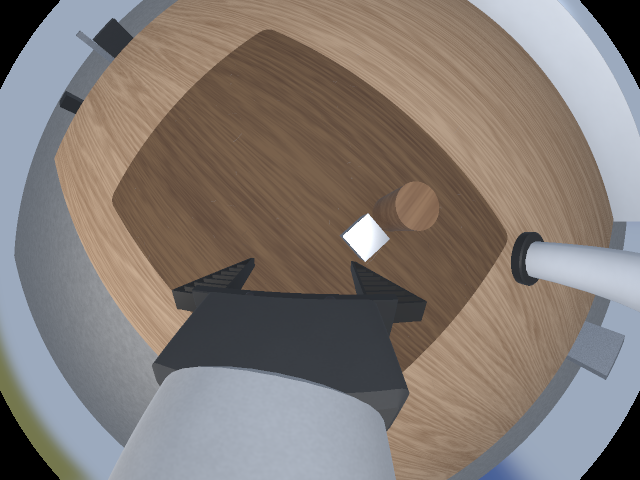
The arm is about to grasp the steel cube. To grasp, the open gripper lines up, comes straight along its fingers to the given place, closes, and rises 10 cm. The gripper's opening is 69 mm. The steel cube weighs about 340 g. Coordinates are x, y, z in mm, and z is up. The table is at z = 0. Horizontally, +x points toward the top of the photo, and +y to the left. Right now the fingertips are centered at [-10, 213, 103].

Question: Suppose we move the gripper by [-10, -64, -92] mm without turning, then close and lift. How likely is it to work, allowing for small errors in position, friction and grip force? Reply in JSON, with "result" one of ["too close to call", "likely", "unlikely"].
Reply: {"result": "unlikely"}

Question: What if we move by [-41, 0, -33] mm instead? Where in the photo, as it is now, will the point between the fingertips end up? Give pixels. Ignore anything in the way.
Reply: [305, 305]

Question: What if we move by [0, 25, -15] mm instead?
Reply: [271, 260]

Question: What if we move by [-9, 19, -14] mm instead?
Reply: [279, 272]

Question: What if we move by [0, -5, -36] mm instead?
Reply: [311, 258]

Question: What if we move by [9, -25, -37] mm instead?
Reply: [333, 247]

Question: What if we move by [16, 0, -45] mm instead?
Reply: [305, 239]

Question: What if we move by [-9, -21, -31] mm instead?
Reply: [329, 269]

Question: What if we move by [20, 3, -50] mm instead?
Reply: [303, 235]
